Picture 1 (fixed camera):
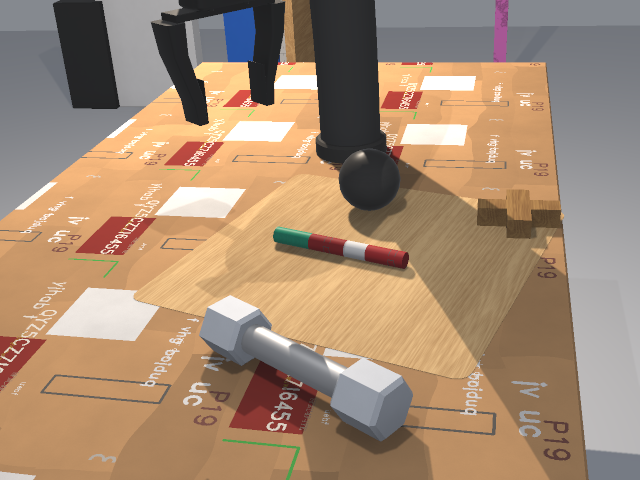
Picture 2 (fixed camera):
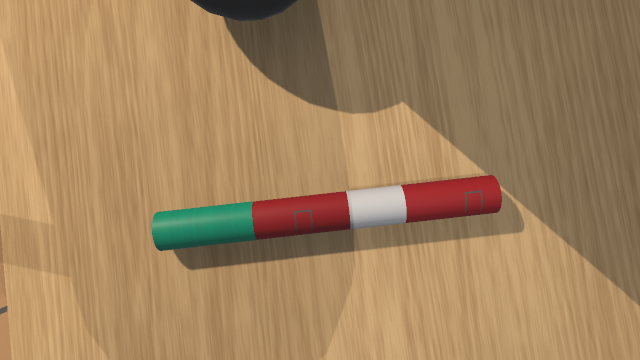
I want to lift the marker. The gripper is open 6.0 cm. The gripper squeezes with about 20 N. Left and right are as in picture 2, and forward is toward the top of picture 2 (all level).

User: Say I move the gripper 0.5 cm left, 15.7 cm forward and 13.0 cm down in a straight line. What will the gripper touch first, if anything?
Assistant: The ball
